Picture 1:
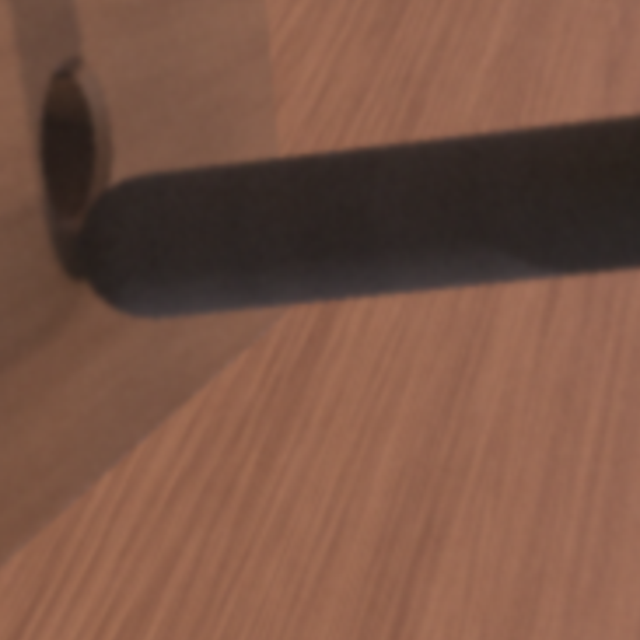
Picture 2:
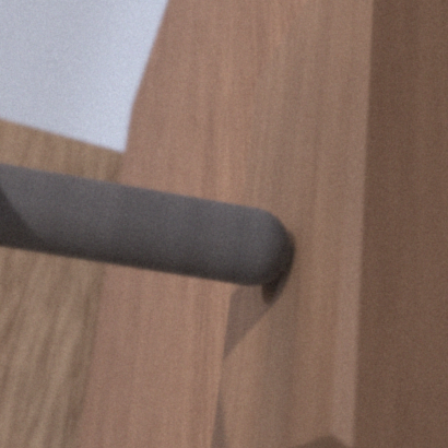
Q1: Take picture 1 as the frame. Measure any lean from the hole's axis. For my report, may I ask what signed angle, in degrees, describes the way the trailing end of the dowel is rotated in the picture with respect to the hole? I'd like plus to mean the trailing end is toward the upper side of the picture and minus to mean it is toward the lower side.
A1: +4°
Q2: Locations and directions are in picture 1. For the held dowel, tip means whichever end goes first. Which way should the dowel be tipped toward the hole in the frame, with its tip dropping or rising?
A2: rising
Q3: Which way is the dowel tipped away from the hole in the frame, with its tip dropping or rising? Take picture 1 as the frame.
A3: dropping
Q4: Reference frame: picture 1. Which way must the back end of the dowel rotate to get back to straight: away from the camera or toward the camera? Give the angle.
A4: Away from the camera, 4°
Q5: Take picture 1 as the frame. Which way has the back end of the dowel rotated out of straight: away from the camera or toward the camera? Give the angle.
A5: Toward the camera, 4°
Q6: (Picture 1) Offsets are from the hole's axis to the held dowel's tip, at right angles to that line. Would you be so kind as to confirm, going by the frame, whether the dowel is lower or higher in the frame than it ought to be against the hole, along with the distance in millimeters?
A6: Lower, 6.3 mm
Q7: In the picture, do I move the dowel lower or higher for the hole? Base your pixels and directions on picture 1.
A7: Move it higher in the picture.
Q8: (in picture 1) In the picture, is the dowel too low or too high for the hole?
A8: It's too low in the picture.
